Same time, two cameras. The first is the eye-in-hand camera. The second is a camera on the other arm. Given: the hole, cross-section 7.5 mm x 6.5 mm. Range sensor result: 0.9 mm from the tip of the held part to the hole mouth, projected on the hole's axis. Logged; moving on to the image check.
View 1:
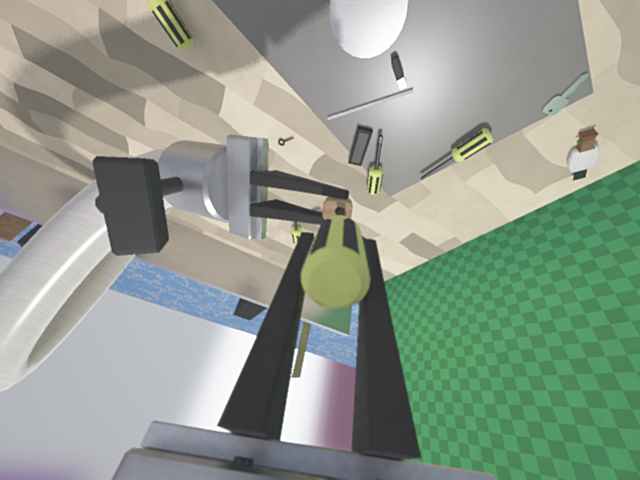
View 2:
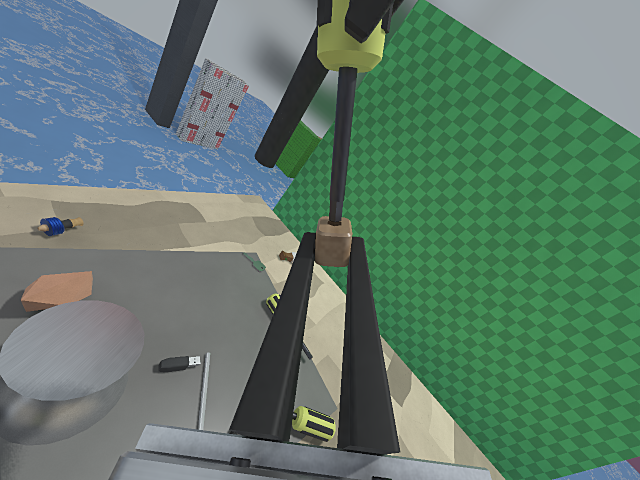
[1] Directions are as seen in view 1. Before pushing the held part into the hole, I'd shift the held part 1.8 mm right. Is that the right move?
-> No. That move goes the wrong way. Shift the held part 1.8 mm left. Then slide it straight in.
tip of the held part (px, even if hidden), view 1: (341, 211)
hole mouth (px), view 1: (339, 211)
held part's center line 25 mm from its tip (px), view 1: (340, 219)
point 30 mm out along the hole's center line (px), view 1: (338, 221)
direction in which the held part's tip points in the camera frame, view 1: [0.09, -0.33, 0.94]
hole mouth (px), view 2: (334, 223)
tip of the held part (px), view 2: (334, 220)
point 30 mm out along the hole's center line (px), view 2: (340, 155)
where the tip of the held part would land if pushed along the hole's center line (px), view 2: (334, 221)
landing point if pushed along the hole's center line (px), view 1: (341, 211)
